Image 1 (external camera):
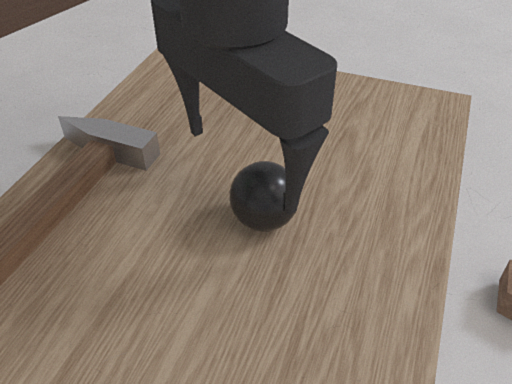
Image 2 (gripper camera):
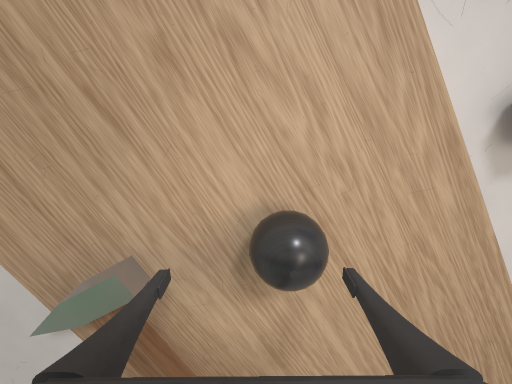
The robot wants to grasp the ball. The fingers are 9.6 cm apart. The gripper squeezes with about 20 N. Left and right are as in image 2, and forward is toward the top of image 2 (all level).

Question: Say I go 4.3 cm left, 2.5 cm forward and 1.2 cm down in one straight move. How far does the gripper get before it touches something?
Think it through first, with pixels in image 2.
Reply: Path of the gripper's tip: [256, 273] to [181, 222]
Height above the table: 3.8 cm to 2.6 cm
After 1.0 cm, a finger hits the ball at [327, 256].
Answer: About 1.0 cm
